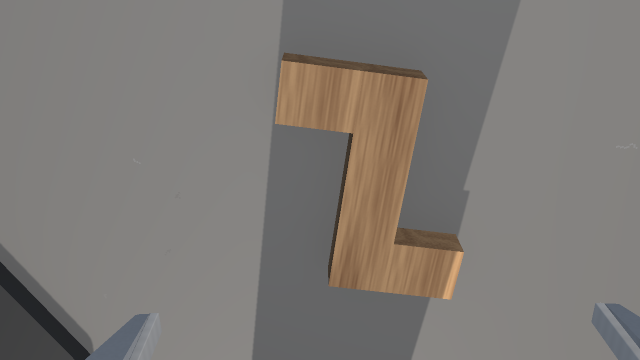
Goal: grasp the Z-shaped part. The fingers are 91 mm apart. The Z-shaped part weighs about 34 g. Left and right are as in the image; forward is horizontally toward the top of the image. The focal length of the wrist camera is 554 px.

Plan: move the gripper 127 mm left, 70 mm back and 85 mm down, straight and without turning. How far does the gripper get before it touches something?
All the way

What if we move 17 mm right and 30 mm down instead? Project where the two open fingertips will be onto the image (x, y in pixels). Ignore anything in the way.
(257, 248) and (607, 240)

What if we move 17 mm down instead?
(179, 277) and (560, 268)

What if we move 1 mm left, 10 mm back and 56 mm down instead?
(209, 233) and (502, 226)
